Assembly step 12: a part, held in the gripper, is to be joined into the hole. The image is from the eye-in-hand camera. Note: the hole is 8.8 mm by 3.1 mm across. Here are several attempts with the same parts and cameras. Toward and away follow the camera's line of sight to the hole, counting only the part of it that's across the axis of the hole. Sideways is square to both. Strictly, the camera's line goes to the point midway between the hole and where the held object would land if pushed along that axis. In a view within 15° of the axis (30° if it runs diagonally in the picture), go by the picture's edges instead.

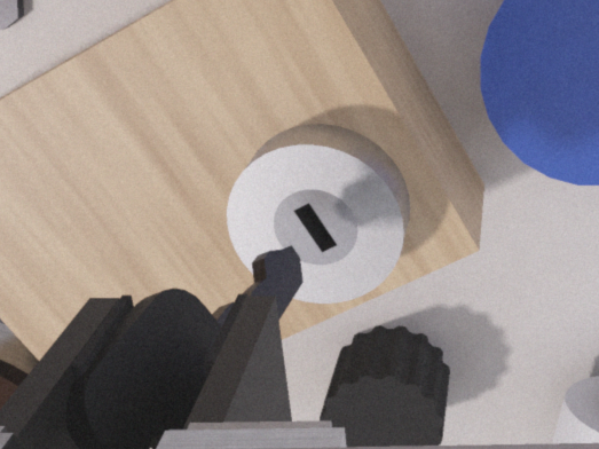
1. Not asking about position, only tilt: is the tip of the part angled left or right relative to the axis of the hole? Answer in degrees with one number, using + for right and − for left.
+5
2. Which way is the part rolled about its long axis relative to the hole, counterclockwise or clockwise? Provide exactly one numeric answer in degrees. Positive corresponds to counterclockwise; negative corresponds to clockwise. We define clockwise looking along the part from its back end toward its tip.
-1
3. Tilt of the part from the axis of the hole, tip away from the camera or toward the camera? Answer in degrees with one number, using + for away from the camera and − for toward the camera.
-9
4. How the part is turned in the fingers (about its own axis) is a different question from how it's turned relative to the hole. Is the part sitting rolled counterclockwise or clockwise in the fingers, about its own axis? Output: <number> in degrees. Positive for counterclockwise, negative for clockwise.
+27
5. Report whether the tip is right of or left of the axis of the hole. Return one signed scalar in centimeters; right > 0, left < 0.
-0.20
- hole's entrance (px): (315, 227)
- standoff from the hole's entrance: 0.99 cm

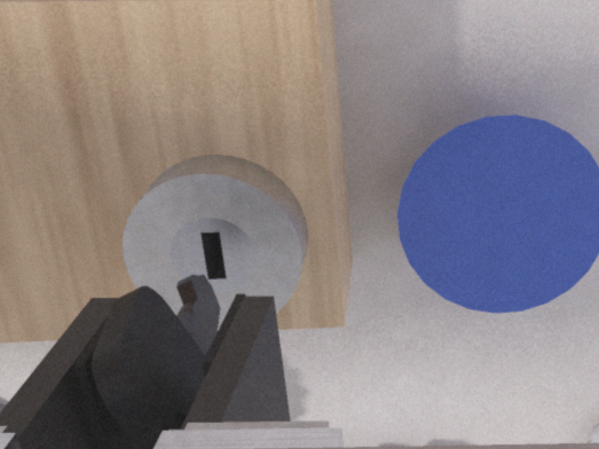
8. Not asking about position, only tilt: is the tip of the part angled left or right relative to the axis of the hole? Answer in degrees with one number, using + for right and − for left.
-5
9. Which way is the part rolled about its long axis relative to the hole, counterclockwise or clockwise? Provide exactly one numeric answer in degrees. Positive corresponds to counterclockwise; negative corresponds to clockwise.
+24
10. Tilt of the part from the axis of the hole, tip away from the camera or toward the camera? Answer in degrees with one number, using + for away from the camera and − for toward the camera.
+6
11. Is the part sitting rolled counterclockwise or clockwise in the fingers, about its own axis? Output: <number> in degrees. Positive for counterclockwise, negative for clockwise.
+24
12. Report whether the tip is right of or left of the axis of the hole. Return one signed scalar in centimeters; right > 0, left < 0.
0.00
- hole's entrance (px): (213, 255)
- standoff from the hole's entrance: 1.07 cm

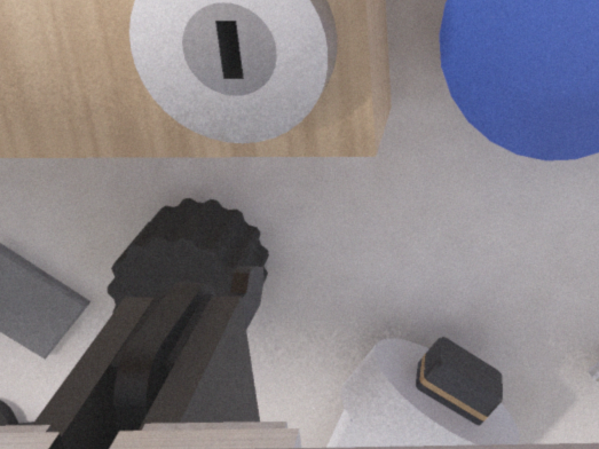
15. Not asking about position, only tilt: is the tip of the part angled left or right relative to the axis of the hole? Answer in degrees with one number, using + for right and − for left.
+2
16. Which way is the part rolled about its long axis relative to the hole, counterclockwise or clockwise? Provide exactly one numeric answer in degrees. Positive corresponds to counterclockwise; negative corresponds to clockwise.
-3
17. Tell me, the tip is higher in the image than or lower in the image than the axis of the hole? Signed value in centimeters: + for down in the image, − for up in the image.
+3.37
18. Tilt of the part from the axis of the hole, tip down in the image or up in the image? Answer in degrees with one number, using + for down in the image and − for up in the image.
+1
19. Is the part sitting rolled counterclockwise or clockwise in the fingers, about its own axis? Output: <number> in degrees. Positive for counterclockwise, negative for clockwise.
-3
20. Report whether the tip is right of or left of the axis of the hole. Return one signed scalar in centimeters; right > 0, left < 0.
+0.15
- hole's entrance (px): (229, 50)
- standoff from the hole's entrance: 0.89 cm

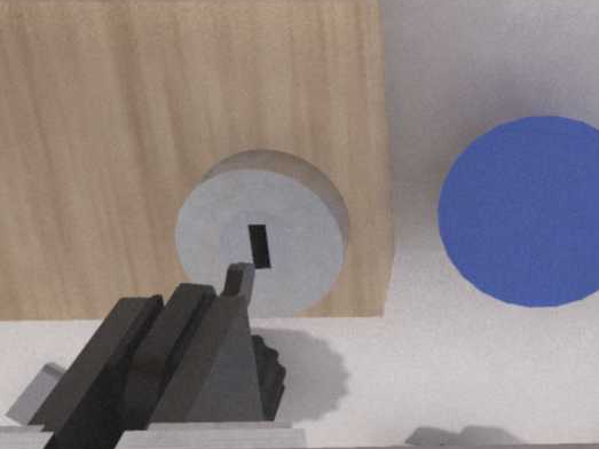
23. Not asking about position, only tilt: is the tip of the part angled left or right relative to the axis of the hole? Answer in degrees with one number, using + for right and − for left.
0
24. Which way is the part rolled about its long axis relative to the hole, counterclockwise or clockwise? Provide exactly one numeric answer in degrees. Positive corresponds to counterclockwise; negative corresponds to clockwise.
-7
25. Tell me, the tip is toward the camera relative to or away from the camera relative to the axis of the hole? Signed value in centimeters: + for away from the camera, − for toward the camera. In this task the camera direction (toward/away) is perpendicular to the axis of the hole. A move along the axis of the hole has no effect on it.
-0.46
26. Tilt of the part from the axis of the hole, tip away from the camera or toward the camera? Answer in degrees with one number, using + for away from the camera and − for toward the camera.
0
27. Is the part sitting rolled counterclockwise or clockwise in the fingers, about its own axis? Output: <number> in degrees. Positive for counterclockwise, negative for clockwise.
-7
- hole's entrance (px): (259, 246)
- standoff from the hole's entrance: 1.68 cm

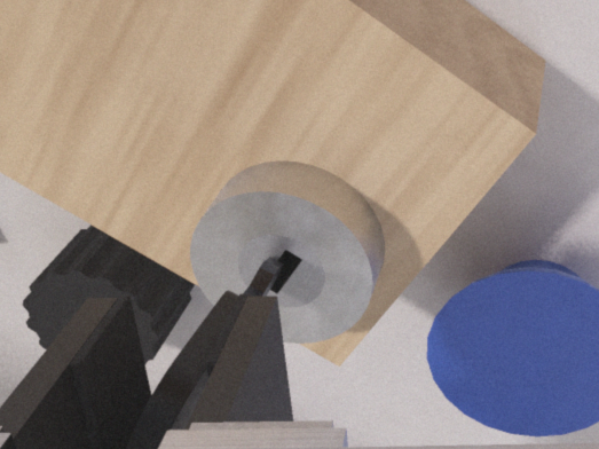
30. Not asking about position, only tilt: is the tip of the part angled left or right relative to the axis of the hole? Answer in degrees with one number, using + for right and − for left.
+3
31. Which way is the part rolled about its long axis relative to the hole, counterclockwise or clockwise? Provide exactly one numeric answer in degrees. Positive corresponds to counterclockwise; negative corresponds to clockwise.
+8
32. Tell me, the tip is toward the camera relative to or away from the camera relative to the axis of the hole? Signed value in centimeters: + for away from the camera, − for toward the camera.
-0.07
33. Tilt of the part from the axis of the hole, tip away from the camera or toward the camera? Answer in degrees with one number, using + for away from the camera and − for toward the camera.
+5
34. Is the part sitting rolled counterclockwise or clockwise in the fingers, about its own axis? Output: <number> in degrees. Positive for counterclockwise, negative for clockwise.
-29
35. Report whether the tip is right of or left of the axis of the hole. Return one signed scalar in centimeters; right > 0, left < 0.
-0.15
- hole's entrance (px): (281, 272)
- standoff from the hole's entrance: 0.03 cm

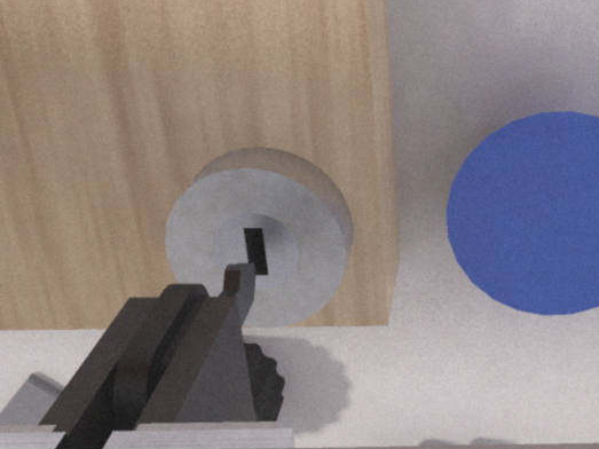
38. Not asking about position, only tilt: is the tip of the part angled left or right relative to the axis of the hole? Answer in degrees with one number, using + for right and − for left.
0
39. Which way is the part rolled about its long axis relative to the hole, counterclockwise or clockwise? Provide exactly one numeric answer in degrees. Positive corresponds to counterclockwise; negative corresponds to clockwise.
0
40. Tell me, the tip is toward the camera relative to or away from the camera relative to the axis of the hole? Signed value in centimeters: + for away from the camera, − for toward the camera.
0.00
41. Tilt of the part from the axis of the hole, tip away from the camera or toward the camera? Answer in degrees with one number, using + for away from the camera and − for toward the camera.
0
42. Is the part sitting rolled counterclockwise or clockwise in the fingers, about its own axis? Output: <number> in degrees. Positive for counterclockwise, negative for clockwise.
0
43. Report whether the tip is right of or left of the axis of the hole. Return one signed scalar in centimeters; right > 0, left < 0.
0.00
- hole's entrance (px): (256, 251)
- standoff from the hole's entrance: 0.65 cm

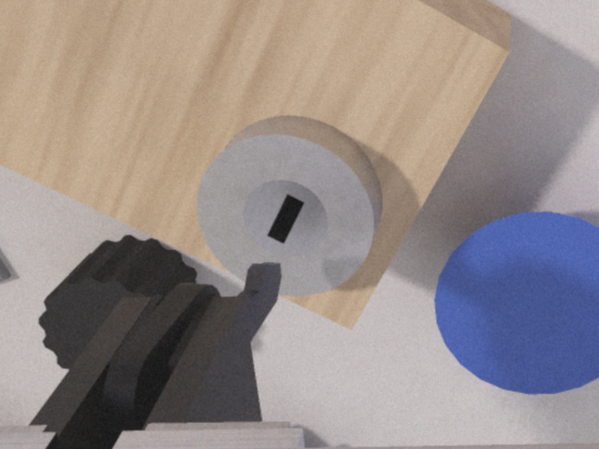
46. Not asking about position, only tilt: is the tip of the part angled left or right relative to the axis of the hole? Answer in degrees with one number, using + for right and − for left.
+4
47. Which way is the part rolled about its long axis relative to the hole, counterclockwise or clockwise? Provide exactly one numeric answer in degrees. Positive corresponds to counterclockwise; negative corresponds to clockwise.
+27
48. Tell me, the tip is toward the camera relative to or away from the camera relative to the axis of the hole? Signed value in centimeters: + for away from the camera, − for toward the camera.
+0.38
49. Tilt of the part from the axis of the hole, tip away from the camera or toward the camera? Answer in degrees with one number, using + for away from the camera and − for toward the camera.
-2
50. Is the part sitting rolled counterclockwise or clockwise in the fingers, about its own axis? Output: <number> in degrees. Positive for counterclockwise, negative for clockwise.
-2
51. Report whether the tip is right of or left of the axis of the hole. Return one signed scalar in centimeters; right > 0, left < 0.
+0.22
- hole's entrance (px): (285, 219)
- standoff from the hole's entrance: 0.98 cm

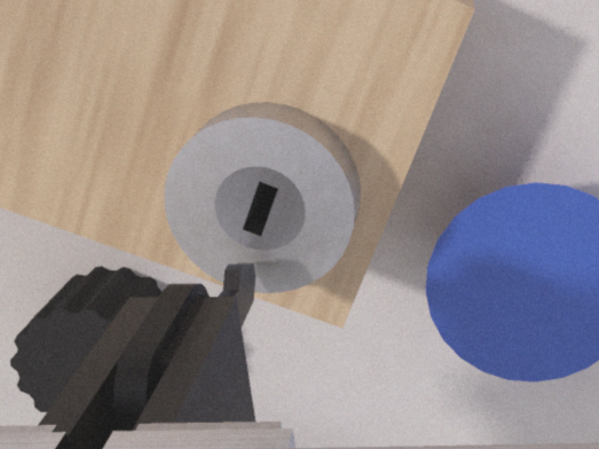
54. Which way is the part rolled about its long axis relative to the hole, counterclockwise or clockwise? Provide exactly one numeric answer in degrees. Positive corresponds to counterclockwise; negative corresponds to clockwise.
+24
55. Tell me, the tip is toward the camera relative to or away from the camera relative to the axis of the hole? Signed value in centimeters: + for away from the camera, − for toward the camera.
+0.92
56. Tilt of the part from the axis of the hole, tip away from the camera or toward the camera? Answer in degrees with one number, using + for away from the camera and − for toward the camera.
-4
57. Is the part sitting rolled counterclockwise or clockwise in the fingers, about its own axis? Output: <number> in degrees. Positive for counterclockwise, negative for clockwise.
0
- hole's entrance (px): (260, 209)
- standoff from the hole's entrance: 0.27 cm
